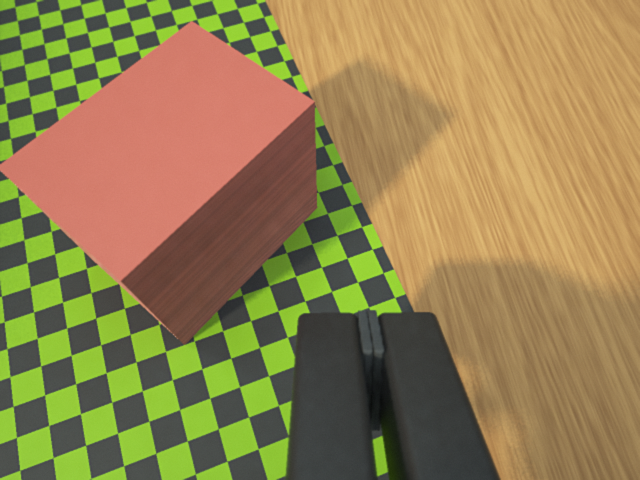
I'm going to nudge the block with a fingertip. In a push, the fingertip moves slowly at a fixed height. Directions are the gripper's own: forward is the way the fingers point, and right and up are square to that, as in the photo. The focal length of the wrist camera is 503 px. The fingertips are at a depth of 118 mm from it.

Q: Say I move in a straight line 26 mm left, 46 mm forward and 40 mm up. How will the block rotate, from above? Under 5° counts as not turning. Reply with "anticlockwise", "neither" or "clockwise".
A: anticlockwise

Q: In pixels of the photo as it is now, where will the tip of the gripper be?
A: [266, 136]

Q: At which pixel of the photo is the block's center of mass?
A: [188, 191]

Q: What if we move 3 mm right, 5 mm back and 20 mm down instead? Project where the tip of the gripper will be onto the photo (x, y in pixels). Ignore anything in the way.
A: [378, 428]
